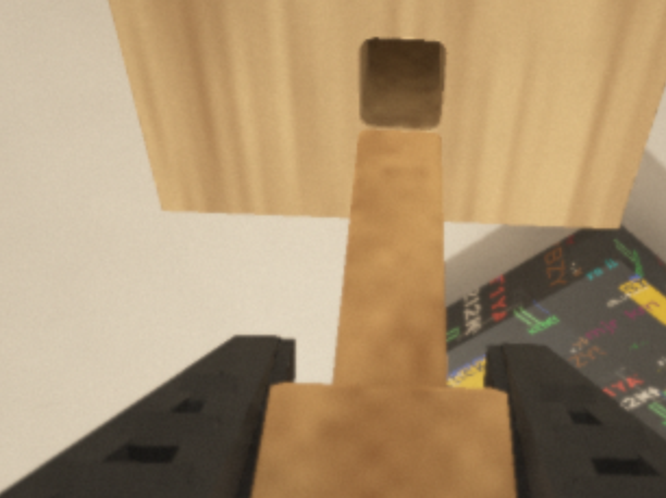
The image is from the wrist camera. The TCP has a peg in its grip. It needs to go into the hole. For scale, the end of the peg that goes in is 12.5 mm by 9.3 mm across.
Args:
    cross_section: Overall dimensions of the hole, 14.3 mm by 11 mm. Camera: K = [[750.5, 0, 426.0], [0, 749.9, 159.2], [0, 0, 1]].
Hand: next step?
It's lined up and straight, so guide it straight in.
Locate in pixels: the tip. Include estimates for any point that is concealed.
[398, 167]
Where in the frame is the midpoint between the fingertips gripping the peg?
[390, 359]
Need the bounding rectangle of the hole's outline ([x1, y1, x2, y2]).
[360, 37, 447, 129]
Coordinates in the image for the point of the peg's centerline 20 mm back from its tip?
[393, 306]
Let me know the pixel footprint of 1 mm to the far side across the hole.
6.1
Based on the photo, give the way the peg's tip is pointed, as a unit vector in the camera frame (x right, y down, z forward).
[0.00, -0.66, 0.75]
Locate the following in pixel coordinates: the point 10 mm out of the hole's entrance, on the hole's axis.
[400, 134]
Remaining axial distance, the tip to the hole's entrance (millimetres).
15.8 mm
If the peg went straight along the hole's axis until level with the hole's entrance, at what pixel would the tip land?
[402, 87]
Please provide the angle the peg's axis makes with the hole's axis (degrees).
0
